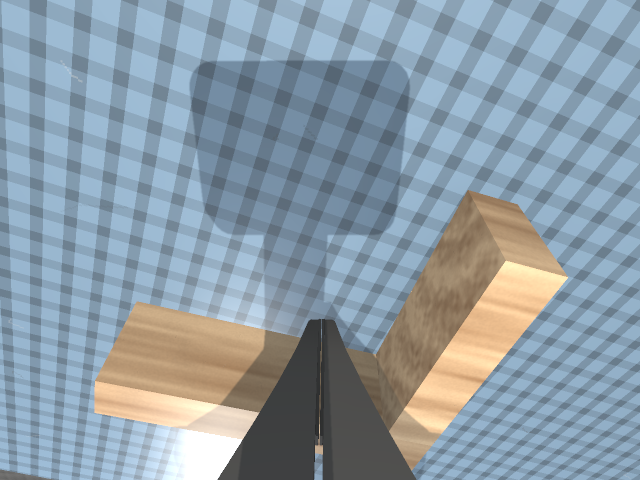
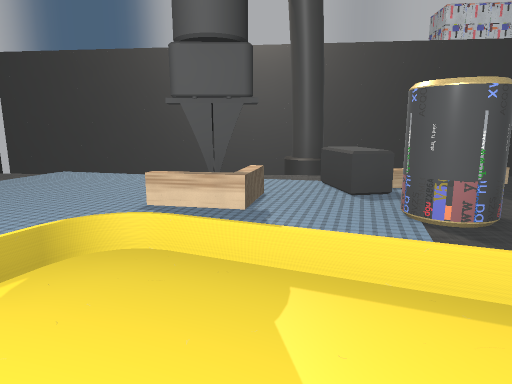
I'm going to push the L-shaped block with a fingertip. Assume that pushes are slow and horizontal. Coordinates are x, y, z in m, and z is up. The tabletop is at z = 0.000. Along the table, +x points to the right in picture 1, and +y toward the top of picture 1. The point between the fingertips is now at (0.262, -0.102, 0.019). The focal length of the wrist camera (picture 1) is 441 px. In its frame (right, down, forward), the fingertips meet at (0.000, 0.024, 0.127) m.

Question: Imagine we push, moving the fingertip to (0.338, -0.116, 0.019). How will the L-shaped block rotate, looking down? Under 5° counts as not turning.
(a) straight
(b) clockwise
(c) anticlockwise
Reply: b

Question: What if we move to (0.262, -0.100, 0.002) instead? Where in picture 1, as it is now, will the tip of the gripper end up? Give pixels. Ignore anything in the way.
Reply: (322, 280)
